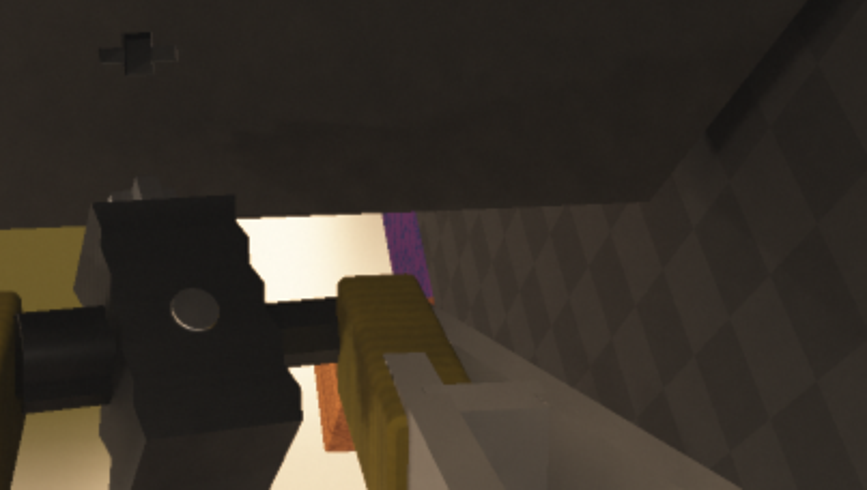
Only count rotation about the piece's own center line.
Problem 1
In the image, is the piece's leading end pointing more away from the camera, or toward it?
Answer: away
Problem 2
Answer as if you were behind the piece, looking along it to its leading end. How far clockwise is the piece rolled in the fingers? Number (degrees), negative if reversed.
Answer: 12
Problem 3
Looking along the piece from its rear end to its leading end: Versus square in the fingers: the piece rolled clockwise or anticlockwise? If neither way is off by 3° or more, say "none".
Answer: clockwise
